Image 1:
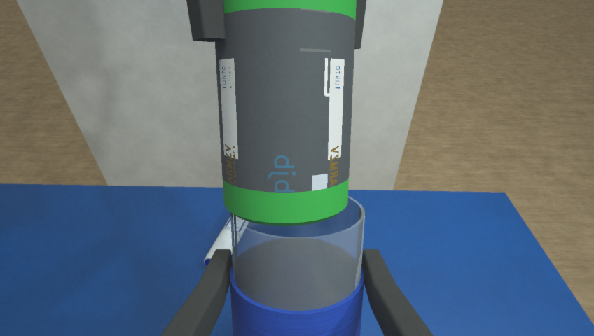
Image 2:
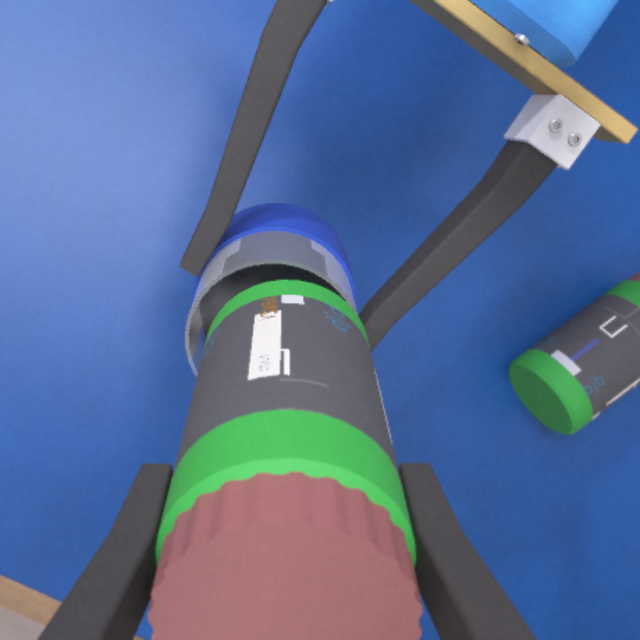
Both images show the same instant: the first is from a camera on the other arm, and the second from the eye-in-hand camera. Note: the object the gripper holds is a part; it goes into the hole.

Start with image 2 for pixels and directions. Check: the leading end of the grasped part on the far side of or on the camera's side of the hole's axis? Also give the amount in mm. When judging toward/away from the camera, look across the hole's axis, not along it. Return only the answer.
1.9 mm to the far side
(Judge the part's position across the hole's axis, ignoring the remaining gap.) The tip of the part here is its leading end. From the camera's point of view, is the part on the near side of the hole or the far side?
The far side.
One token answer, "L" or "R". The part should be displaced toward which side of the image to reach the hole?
L
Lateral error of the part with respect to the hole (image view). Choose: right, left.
Right
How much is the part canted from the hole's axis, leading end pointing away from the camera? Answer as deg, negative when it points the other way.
-1
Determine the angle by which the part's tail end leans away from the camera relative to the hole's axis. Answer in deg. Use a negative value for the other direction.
1
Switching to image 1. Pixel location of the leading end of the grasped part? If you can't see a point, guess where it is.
[286, 202]
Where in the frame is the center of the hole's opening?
[297, 207]
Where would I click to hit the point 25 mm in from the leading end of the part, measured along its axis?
[285, 143]
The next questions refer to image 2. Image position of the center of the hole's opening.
[273, 342]
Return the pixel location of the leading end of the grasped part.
[287, 352]
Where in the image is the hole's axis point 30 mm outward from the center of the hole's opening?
[271, 393]
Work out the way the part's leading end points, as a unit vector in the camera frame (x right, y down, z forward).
[0.01, -0.42, 0.91]
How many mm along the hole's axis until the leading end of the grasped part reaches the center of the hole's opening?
2.4 mm
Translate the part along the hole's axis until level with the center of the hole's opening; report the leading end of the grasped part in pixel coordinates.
[287, 348]
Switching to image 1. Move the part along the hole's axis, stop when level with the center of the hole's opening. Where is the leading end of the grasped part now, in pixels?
[286, 208]
